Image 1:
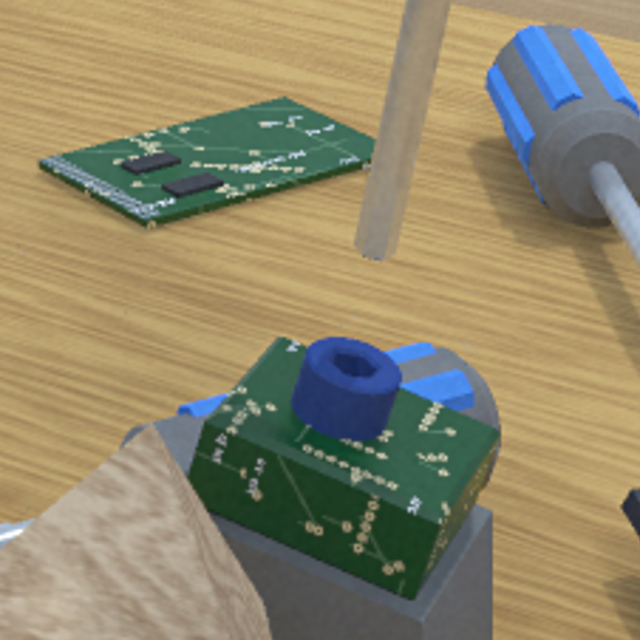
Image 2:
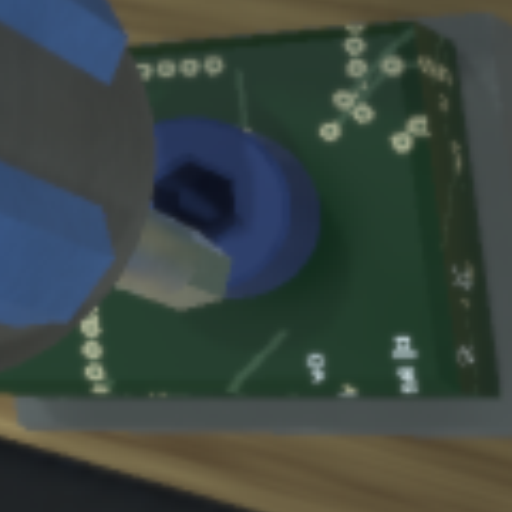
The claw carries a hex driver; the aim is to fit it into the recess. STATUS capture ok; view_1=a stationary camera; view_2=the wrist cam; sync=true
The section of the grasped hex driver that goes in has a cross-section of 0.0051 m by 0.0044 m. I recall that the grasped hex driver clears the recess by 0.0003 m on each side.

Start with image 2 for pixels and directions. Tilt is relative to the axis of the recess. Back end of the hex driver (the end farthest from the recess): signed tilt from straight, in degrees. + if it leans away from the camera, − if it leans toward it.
-4.2°

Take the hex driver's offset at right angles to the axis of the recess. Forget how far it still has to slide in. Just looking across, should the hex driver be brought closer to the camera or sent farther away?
farther away

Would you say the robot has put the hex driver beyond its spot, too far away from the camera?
No

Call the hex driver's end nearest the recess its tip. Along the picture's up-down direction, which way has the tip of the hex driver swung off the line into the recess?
Downward

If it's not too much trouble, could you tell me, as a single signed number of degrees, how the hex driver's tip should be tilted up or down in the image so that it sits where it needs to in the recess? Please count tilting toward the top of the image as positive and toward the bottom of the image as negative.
+3.0°

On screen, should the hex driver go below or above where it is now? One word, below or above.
above

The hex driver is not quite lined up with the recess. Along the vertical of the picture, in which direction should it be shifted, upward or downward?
Upward

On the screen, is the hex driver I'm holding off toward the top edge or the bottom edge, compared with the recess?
bottom

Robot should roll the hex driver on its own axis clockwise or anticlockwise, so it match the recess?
anticlockwise

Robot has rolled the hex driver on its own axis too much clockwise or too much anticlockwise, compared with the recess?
clockwise

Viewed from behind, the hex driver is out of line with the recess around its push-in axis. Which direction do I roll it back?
Counterclockwise
